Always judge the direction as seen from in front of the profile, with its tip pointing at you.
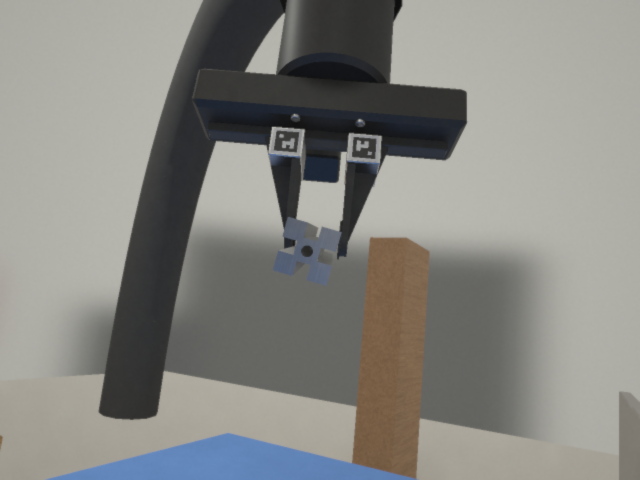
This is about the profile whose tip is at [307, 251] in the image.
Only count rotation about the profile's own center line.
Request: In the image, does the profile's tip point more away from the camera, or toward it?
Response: toward
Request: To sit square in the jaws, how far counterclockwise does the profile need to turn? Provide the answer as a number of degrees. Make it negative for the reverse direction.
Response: 11
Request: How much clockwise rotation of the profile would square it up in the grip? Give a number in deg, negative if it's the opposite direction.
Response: -11
